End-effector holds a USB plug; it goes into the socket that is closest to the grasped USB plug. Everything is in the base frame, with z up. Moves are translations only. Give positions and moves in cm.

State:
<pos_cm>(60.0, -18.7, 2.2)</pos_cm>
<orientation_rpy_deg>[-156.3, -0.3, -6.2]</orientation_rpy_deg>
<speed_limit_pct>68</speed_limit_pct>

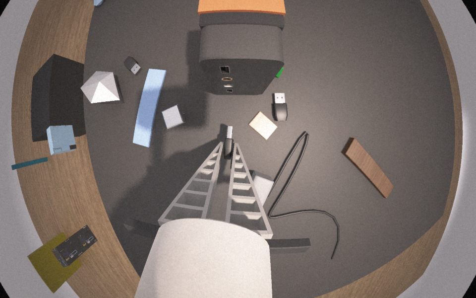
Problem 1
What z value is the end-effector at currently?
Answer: 2.2
